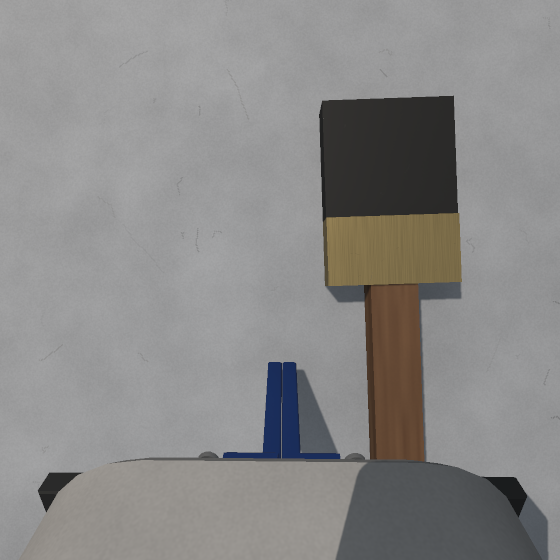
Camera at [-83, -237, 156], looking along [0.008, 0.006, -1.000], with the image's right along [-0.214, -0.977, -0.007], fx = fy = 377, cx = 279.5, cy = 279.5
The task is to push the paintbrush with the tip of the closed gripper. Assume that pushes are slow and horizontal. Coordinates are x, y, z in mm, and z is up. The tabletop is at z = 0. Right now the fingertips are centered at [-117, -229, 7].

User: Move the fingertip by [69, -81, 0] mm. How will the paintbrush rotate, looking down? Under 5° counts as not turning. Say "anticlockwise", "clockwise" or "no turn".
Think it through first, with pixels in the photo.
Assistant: The push goes from [282, 371] to [445, 156].
In the photo, it goes mostly up.
The center of mass is at [390, 284].
The push's line passes left of the center of mass.
Pushing up, left of the center of mass, turns it clockwise.
Answer: clockwise
